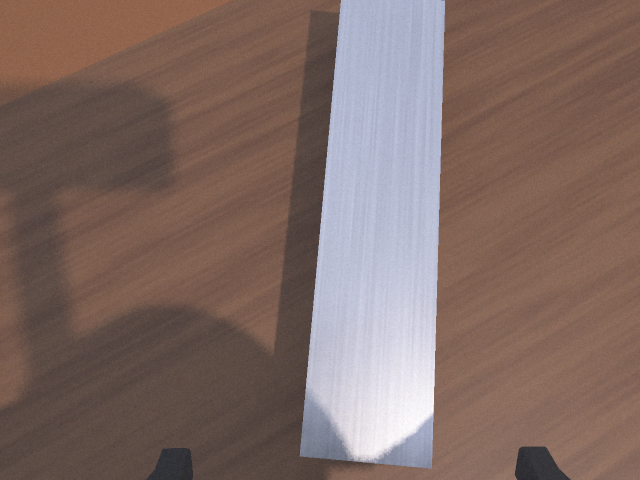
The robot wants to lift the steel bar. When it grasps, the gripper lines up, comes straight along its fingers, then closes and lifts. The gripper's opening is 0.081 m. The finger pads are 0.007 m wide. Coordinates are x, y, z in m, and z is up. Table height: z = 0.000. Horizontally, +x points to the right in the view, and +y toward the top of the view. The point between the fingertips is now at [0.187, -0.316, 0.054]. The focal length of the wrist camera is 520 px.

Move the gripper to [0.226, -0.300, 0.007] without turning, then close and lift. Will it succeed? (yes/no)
no

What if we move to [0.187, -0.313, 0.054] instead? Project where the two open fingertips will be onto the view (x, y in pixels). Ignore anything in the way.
[193, 445] and [514, 444]

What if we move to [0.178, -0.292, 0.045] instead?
[171, 363] and [461, 362]

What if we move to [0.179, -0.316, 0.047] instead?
[167, 457] and [474, 455]

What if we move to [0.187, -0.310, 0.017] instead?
[219, 423] and [471, 422]

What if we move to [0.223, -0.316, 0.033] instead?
[331, 450] and [609, 449]
